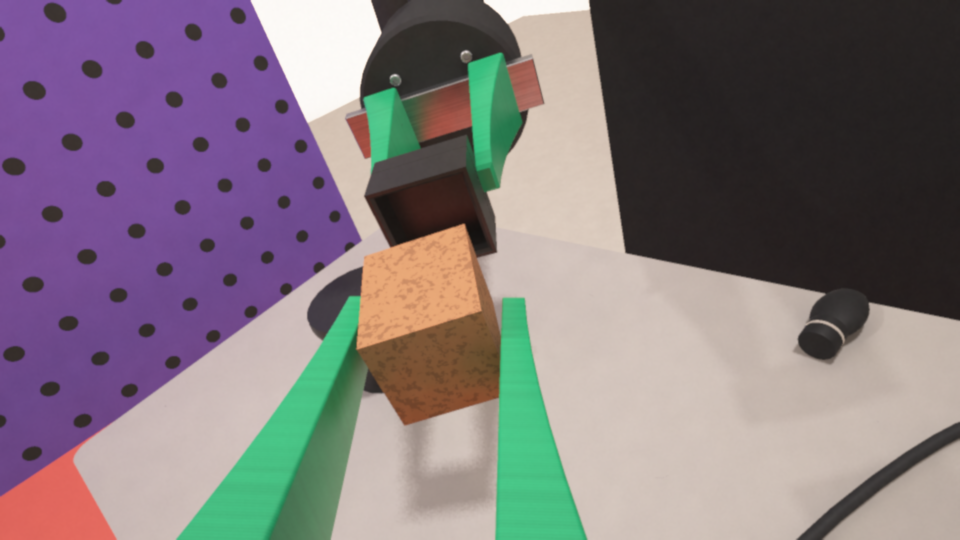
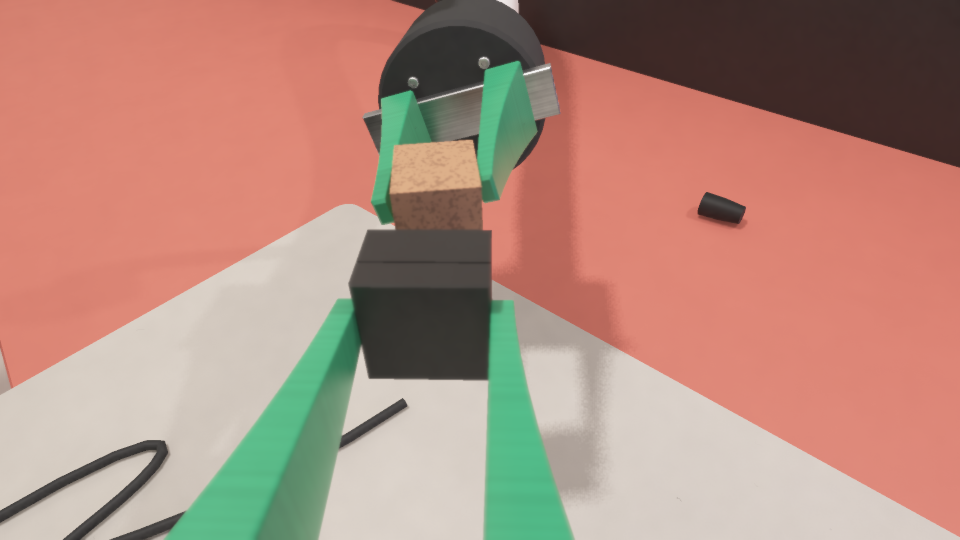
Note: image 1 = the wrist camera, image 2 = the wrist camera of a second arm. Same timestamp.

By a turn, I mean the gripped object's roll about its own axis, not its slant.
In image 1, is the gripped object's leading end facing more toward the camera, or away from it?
Away
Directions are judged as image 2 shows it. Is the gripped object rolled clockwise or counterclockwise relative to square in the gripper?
Clockwise
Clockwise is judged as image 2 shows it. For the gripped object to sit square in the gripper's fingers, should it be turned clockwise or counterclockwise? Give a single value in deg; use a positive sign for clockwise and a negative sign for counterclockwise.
-15
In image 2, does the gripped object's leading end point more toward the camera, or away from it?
Toward
